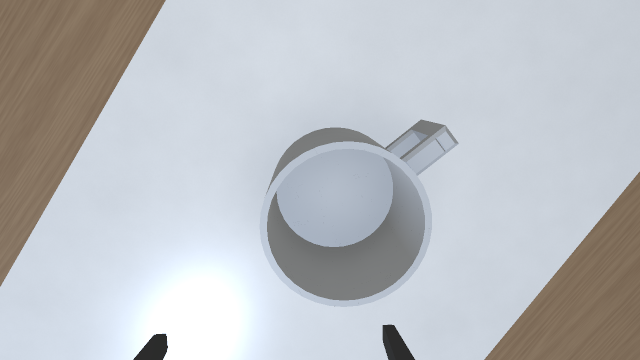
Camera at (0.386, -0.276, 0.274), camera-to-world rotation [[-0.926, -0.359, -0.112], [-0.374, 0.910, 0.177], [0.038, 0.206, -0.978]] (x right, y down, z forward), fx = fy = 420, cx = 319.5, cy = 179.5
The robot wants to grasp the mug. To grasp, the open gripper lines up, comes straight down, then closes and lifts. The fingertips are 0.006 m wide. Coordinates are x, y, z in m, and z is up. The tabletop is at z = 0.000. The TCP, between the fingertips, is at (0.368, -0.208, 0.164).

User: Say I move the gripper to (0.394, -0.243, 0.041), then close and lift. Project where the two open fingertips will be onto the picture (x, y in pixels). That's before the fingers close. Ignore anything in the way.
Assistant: (211, 142) and (323, 139)

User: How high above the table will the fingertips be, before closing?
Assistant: 0.041 m

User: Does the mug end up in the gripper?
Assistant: No

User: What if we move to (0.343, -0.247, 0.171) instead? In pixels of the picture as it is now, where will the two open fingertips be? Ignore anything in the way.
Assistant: (299, 260) and (532, 252)
